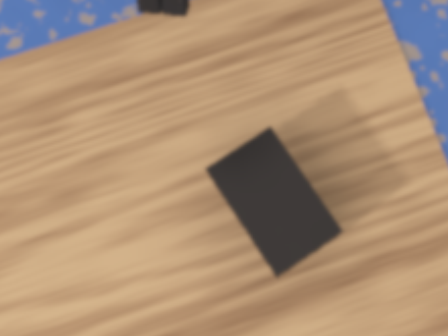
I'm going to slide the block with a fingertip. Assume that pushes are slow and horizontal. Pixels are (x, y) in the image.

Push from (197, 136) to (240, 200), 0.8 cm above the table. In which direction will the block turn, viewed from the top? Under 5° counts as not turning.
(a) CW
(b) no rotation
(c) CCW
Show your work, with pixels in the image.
In the image, it goes mostly down.
The center of mass is at (273, 204).
The push's line passes left of the center of mass.
Pushing down, left of the center of mass, turns it counterclockwise.
Answer: c
